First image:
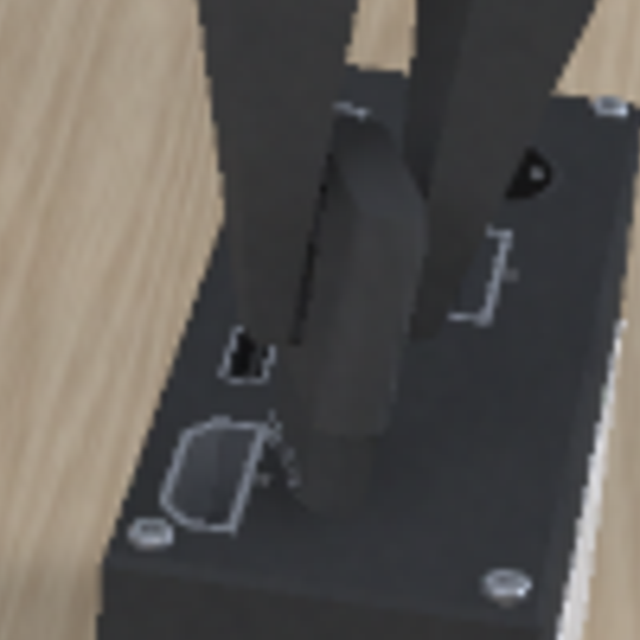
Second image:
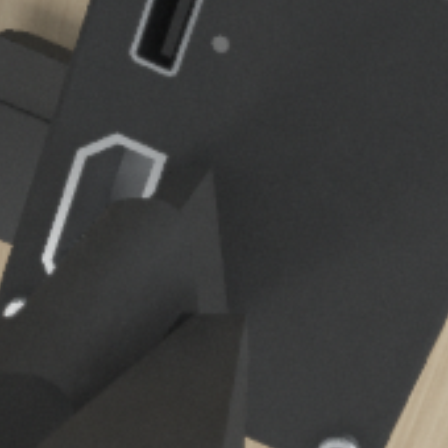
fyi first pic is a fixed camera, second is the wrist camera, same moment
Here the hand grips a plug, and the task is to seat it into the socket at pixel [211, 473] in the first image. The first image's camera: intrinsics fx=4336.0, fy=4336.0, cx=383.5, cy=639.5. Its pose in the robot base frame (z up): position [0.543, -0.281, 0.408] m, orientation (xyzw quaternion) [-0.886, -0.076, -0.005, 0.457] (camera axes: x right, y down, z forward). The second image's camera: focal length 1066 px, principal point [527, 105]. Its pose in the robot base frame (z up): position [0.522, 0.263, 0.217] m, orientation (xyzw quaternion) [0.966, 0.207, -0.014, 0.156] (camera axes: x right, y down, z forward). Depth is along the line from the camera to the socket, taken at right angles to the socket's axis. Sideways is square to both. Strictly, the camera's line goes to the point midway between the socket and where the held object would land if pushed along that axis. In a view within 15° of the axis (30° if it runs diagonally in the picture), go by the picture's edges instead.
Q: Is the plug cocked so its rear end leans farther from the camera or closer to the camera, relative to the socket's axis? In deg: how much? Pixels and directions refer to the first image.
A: Closer, 0.9°
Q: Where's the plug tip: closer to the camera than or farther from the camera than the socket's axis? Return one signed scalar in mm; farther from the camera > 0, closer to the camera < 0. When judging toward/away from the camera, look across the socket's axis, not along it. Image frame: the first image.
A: +1.4
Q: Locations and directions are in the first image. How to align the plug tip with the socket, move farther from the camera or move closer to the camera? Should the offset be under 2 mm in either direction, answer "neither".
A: neither
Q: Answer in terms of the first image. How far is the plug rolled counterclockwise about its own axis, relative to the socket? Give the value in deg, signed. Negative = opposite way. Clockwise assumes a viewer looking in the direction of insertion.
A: +24.1
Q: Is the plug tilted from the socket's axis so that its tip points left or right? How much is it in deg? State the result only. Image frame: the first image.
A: Left, 5.8°
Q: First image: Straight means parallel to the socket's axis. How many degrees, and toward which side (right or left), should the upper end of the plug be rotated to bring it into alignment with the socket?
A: 5.8° to the left
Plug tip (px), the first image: [310, 468]
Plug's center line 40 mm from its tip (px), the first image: [363, 208]
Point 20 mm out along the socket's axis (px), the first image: [220, 342]
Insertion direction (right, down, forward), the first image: [-0.08, 0.81, 0.58]
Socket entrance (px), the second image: [98, 222]
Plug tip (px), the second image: [191, 246]
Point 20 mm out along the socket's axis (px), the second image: [13, 294]
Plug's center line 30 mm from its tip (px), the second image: [104, 383]
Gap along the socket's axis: 1.0 mm
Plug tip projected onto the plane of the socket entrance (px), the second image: [194, 243]
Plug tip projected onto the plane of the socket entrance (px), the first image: [309, 474]
